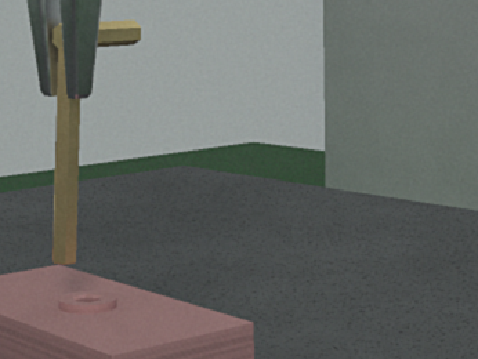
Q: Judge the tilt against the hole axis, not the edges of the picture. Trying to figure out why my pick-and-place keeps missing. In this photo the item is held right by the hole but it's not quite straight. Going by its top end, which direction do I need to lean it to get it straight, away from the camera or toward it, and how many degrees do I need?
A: Away from the camera, 4°
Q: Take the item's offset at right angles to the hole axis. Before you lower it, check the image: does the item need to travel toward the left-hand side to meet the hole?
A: No
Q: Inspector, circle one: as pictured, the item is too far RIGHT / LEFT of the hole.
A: Left
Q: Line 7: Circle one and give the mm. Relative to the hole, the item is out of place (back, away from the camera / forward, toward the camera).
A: Back, away from the camera, 7.1 mm
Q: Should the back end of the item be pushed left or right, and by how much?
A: Left, 3°
